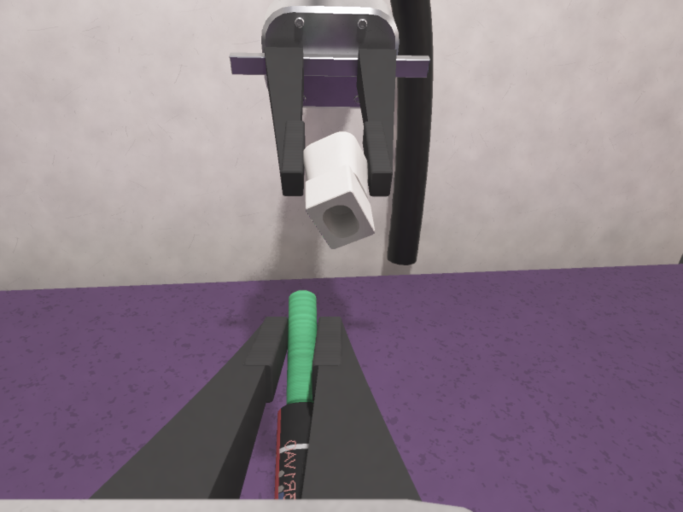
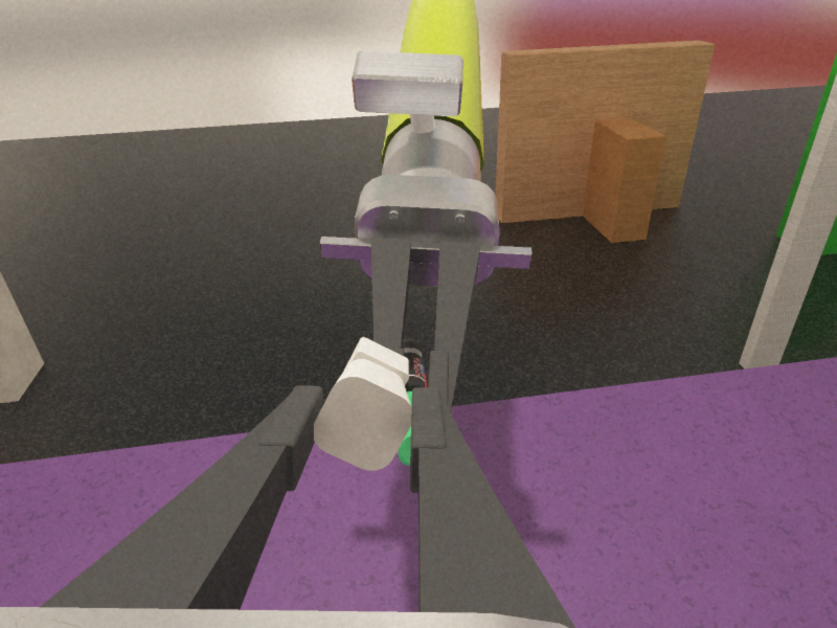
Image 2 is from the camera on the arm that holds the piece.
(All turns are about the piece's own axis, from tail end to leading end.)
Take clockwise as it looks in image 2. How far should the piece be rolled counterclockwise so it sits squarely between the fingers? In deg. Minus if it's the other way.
27

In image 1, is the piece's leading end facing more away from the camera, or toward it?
Toward

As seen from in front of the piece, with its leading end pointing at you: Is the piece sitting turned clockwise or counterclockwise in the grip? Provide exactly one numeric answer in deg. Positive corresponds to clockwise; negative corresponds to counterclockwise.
-27
